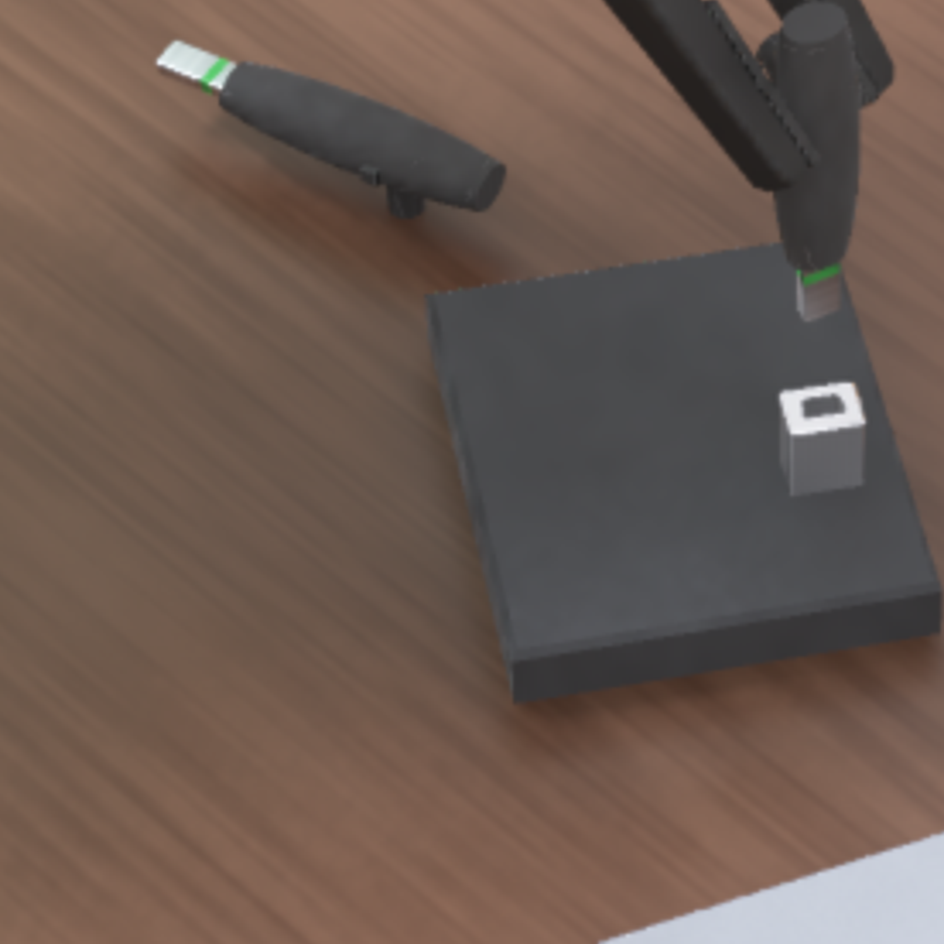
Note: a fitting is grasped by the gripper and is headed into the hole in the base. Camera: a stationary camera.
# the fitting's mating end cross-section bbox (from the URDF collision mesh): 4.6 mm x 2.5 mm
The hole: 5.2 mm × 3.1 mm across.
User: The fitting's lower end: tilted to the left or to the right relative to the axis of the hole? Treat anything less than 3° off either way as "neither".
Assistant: neither
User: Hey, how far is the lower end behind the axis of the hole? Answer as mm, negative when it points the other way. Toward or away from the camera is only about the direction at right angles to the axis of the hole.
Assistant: +3.5
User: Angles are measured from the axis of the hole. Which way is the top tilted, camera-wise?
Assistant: Toward the camera.
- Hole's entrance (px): (822, 406)
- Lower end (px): (817, 308)
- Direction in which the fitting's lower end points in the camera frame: [-0.03, 0.59, 0.80]
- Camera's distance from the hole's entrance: 54.1 cm
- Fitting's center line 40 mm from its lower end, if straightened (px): (822, 43)
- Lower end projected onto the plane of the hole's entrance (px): (816, 382)
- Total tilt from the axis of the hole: 3°
